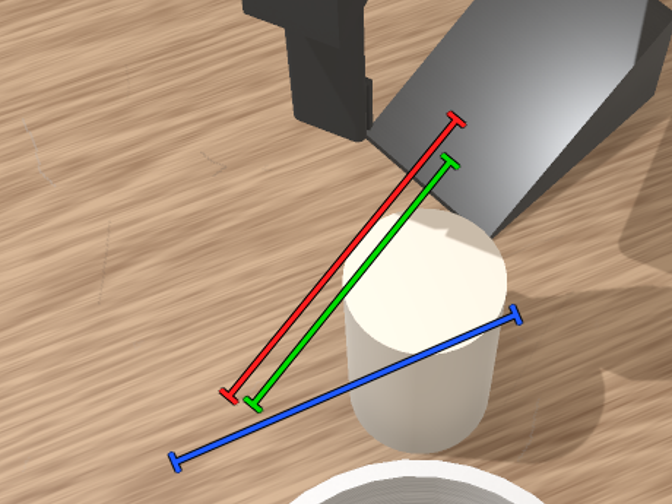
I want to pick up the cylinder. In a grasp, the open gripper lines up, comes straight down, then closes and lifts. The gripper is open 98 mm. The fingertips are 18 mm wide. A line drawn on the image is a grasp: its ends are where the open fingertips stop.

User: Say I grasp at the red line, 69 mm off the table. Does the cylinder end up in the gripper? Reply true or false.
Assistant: false
